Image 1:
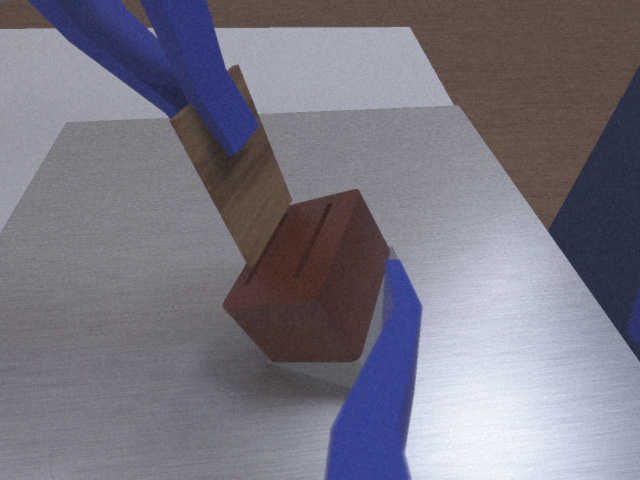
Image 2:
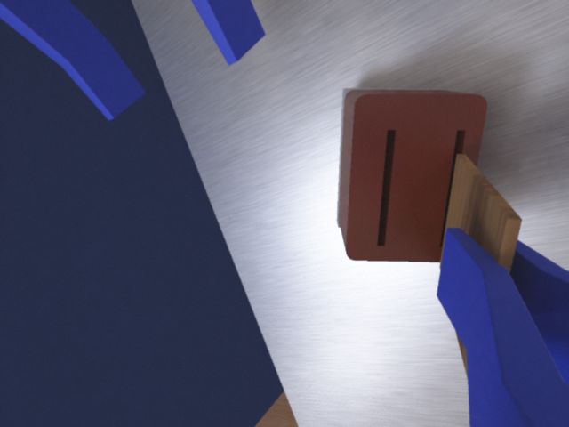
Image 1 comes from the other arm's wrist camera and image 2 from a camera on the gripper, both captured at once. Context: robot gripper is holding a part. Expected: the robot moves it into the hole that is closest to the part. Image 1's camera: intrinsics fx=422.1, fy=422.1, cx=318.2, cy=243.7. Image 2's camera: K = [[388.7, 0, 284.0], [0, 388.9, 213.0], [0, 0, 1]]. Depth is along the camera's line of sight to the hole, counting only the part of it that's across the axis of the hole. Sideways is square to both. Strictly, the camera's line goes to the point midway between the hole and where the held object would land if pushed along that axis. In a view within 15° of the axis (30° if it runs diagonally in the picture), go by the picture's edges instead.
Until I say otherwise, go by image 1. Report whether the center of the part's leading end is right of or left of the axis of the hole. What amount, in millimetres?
6.0 mm right
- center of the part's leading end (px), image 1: [272, 231]
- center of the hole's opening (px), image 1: [268, 246]
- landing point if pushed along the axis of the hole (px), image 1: [274, 234]
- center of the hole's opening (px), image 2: [451, 191]
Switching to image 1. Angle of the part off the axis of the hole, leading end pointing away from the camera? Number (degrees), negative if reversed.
+8
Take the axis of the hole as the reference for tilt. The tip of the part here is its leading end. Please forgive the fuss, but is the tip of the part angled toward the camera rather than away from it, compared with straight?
No
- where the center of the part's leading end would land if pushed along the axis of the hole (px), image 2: [449, 211]
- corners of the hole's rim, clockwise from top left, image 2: [457, 130], [465, 130], [447, 247], [439, 247]
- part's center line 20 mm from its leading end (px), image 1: [257, 199]
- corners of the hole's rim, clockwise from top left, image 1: [284, 214], [289, 212], [248, 284], [243, 285]
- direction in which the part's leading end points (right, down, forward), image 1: [0.28, 0.74, 0.61]
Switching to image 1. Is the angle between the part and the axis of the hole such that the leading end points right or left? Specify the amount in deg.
8 degrees left
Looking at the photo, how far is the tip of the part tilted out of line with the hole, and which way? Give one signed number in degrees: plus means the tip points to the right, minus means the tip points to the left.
-8°
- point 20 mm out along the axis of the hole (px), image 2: [471, 207]
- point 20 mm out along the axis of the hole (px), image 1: [245, 215]
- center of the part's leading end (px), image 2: [451, 213]
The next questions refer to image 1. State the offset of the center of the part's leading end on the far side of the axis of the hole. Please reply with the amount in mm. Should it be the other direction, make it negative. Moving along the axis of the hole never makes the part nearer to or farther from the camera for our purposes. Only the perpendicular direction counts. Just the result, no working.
+6.6
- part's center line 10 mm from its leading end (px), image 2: [455, 222]
